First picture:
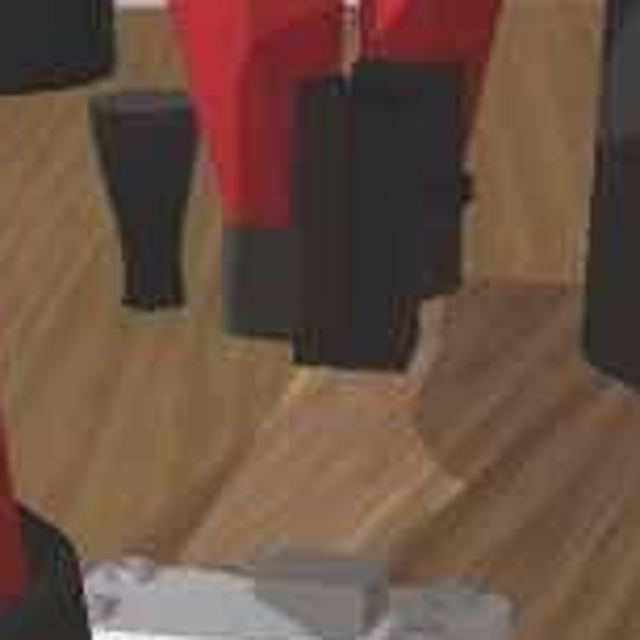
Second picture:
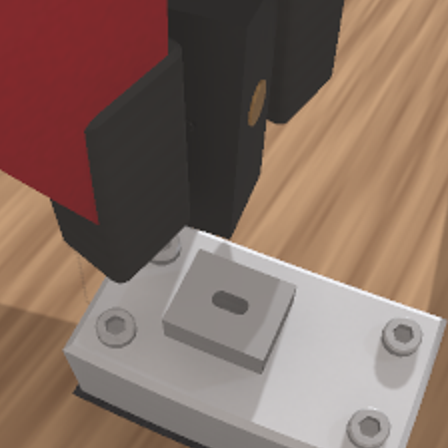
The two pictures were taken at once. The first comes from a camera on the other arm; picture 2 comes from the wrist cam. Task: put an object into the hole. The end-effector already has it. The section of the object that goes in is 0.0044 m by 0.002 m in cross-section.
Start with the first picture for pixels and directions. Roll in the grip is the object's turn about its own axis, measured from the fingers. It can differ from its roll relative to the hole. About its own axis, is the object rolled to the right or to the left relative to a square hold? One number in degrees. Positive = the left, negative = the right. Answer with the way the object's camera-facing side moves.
-19
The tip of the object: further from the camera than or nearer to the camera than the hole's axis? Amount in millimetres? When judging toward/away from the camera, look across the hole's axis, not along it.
1.0 mm nearer
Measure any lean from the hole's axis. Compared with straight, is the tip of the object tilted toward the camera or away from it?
The tip is tilted 8° away from the camera.
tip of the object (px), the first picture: [357, 402]
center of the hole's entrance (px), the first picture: [312, 567]
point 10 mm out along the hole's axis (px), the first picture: [312, 473]
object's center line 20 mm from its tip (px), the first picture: [357, 210]
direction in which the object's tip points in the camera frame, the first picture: [0.00, 0.92, 0.40]
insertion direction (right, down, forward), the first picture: [-0.01, 0.97, 0.26]
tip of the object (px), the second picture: [194, 221]
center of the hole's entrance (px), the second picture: [230, 302]
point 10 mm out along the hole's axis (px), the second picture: [231, 267]
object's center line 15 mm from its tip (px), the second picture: [197, 123]
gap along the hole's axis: 17.7 mm
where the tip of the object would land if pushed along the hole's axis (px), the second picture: [197, 290]
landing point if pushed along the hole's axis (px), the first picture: [355, 570]
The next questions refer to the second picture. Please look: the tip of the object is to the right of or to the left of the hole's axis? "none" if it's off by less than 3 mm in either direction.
left
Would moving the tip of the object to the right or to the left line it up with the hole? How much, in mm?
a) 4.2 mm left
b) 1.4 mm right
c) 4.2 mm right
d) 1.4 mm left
c
